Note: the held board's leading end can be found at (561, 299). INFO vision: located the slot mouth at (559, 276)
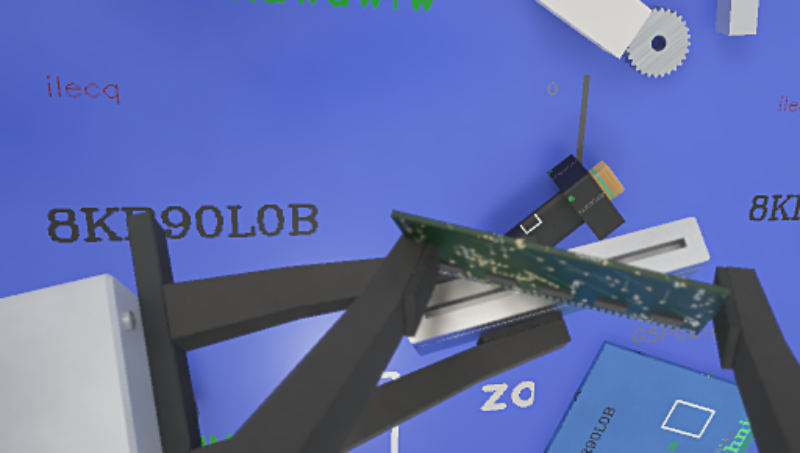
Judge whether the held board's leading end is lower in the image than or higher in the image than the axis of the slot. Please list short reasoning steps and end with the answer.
Leading end at (561, 299), slot at (559, 276)
Gap along the axis ≈ 3.7 mm
Pushed straight in, it lands at (560, 302)
Its miss has a component of 25.9 px toward the bottom of the picture
Scale that way ≈ 3.6 px/mm
Offset = 25.9 / 3.6 = 7.2 mm
=> lower
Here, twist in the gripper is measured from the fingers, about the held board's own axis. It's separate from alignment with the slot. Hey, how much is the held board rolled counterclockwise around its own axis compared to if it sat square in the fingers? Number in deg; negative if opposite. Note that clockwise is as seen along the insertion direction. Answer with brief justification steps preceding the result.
Across its leading end, its midline runs from (435, 269) to (692, 330)
Square in the fingers, that would run from (430, 287) to (694, 312)
So it's rolled about 8° clockwise
=> -8
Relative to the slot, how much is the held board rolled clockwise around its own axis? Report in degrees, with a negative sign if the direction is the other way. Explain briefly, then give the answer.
Across its leading end, its midline runs from (435, 269) to (692, 330)
Matched to the slot, that would run from (432, 338) to (686, 262)
So it's rolled about 31° clockwise
=> 31
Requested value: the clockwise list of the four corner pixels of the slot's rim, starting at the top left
(424, 307), (683, 237), (686, 247), (426, 318)
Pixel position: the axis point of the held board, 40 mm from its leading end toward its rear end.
(558, 258)
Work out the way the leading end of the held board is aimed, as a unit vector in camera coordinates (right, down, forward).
[0.00, 0.38, 0.93]
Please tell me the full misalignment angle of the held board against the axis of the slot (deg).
6°
